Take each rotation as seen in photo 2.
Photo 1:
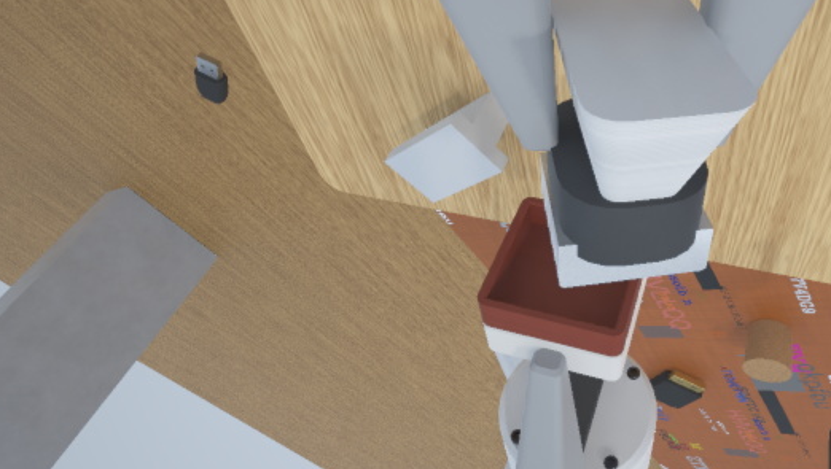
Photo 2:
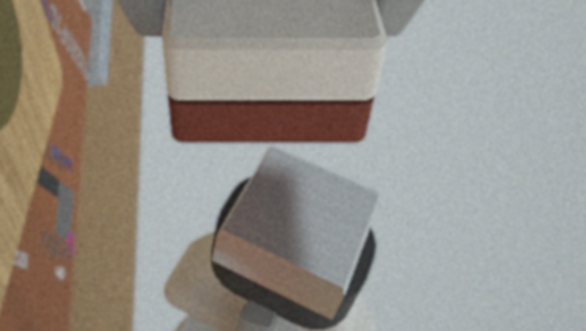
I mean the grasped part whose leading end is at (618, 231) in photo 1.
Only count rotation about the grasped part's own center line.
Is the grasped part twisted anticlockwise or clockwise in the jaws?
clockwise
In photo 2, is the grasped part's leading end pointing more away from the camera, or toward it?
toward
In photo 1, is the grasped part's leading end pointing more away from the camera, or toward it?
away
